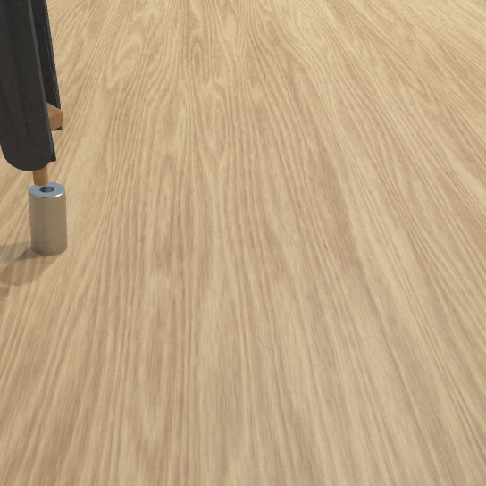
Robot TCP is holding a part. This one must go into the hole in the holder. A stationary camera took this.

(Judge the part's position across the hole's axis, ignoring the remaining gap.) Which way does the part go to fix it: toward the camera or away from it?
Away from the camera, 4 mm.

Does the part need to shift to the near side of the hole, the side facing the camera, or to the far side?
far

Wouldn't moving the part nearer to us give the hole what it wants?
No

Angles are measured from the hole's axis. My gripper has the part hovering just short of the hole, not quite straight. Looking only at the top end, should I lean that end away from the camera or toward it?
Away from the camera.

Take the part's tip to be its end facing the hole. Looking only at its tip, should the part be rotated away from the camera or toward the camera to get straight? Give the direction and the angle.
Toward the camera, 15°

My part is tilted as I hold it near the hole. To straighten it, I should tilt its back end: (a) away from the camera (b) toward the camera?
a

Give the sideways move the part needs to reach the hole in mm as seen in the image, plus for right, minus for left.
+2 mm

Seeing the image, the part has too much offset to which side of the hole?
The left
